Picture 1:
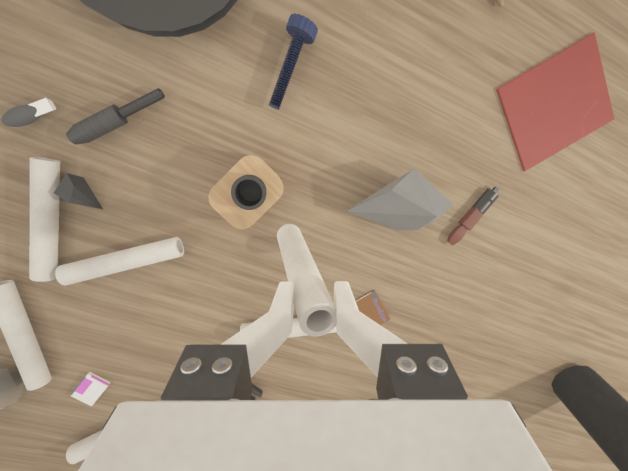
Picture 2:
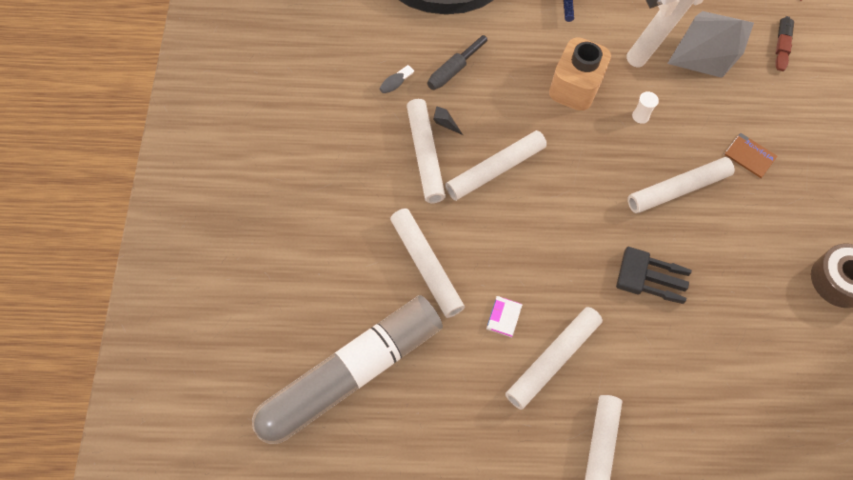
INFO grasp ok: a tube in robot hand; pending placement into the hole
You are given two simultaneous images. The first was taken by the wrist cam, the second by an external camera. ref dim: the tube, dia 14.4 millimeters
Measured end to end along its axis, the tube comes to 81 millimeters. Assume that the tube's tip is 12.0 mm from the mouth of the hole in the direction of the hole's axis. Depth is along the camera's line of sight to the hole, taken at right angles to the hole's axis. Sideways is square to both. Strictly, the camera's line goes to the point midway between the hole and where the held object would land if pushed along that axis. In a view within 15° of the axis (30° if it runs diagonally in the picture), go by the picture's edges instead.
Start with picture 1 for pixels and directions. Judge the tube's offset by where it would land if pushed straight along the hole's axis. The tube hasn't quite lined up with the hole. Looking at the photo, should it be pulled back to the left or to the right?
It should be pulled back to the left.

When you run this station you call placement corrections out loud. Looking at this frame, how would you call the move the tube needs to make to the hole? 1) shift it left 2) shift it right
1

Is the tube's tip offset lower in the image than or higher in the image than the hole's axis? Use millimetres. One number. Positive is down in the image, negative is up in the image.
24.2

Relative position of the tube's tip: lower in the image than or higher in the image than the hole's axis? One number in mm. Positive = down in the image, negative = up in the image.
24.2

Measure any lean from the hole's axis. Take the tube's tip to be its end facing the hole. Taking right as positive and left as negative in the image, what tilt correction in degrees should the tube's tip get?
5°

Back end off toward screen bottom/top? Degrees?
Toward screen bottom, 9°
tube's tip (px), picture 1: (289, 235)
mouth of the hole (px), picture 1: (248, 193)
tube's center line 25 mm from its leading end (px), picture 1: (295, 253)
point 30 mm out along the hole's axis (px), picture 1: (244, 199)
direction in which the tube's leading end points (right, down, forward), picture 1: [-0.21, -0.38, 0.90]
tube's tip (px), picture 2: (636, 58)
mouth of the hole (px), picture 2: (588, 52)
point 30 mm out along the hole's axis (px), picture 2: (597, 25)
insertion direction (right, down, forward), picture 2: [-0.04, 0.44, 0.90]
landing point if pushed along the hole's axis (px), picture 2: (631, 68)
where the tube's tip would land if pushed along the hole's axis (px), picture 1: (288, 230)
